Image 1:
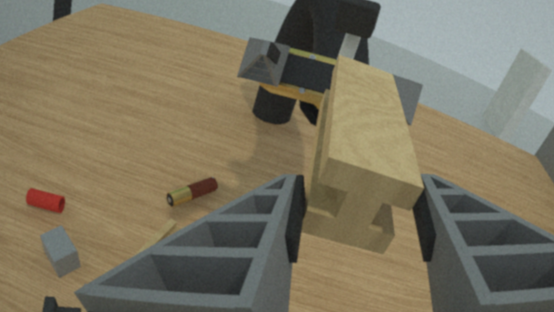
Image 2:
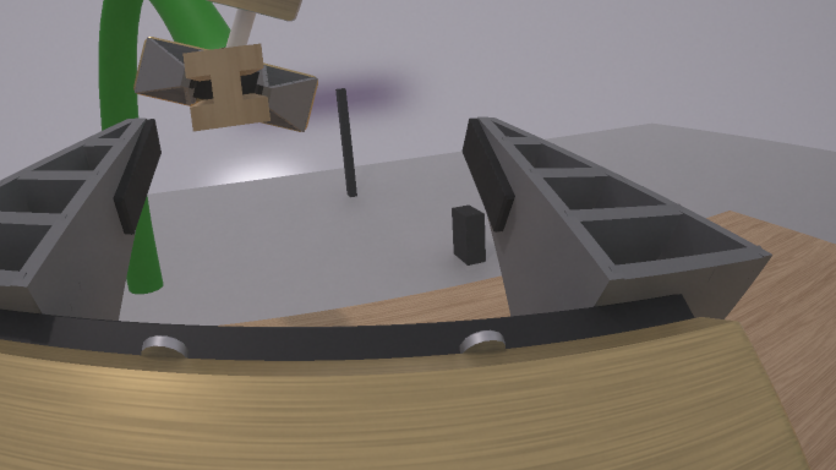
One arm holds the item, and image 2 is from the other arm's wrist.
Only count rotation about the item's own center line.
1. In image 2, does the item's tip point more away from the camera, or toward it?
Toward

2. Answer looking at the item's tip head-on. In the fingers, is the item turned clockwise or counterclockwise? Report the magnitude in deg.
20.9 degrees counterclockwise

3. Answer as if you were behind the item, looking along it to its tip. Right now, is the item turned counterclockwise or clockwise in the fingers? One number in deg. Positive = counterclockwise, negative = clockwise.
-20.9
